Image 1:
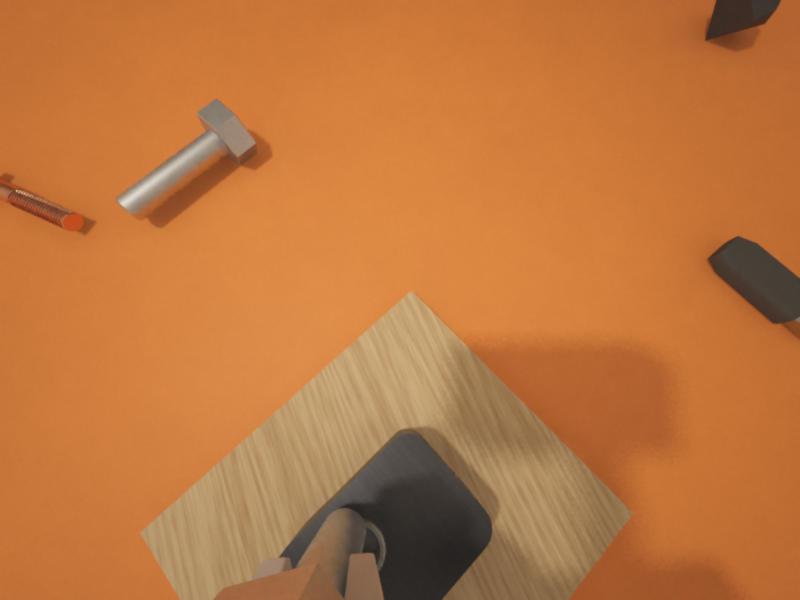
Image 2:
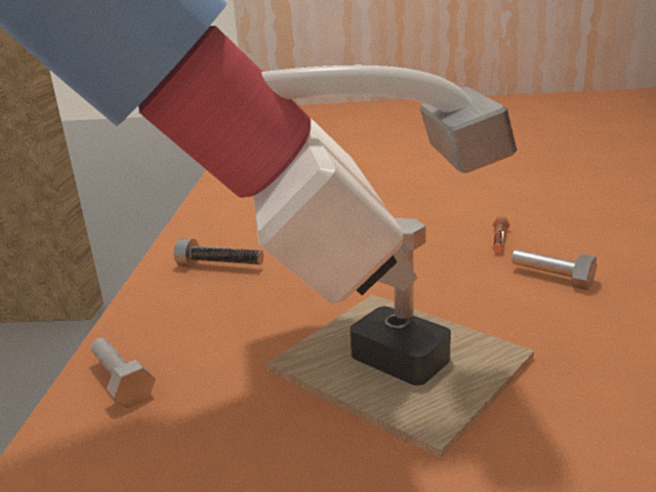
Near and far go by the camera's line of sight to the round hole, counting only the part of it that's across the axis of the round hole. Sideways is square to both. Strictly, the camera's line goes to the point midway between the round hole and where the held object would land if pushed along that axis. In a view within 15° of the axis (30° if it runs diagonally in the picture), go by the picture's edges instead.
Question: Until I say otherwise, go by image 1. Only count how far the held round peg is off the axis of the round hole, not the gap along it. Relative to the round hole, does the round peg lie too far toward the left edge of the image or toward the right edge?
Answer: It lies too far toward the left edge.

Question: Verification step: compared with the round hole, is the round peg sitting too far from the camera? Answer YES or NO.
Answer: NO

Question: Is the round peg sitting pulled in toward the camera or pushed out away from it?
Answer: Pulled in toward the camera, 3 mm.
